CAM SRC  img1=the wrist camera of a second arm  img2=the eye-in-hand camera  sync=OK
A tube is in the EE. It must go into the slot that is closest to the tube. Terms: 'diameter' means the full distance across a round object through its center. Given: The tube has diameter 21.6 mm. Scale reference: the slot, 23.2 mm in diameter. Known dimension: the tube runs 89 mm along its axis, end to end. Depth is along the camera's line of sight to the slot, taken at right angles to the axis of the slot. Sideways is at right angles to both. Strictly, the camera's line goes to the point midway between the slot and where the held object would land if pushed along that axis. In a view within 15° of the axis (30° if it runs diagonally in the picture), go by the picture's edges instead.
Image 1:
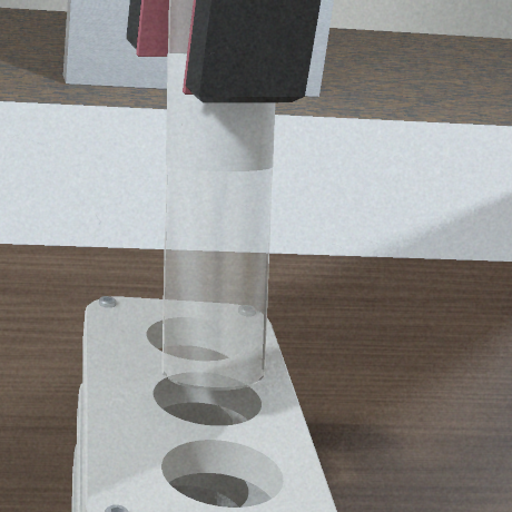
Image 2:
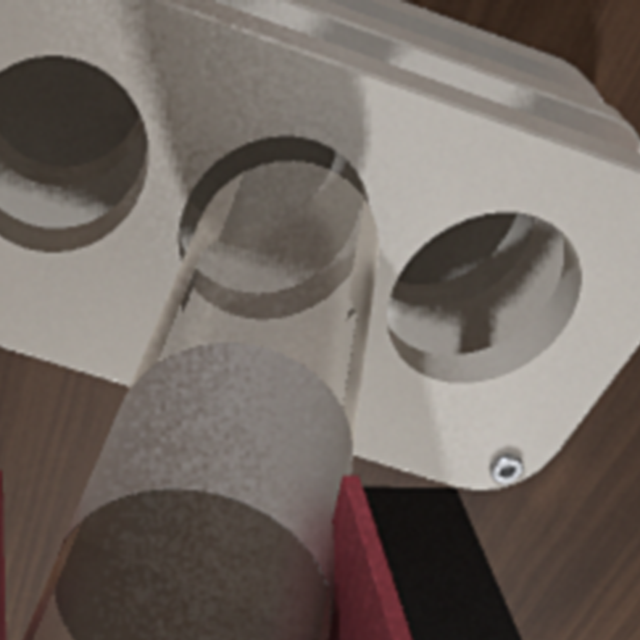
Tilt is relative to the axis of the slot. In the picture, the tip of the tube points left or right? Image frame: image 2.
right
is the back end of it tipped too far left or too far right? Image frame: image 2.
left
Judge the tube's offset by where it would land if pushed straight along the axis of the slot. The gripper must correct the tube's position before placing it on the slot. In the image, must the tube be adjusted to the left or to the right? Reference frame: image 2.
To the left
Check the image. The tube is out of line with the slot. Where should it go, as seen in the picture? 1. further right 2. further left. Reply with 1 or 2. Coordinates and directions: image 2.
2
